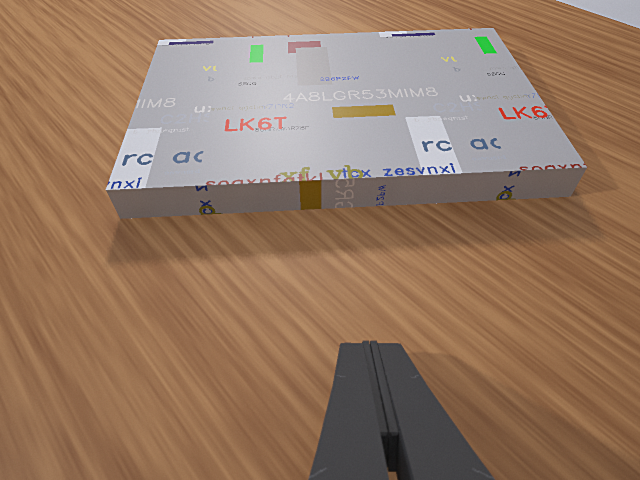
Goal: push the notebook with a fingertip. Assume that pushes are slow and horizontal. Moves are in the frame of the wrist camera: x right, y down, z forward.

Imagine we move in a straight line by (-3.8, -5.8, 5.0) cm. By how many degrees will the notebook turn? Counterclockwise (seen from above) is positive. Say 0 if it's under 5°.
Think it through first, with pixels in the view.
The push goes from (369, 354) to (239, 143).
In the view, it goes mostly up.
The center of mass is at (337, 107).
The push's line passes left of the center of mass.
Pushing up, left of the center of mass, turns it clockwise.
Answer: -17

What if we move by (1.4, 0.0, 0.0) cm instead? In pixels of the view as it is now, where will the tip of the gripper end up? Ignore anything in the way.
(430, 354)

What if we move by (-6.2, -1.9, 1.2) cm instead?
(115, 265)

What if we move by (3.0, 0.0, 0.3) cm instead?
(498, 351)

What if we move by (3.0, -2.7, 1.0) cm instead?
(487, 236)

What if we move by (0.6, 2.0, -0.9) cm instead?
(401, 464)

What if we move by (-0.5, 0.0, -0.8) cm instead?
(348, 364)
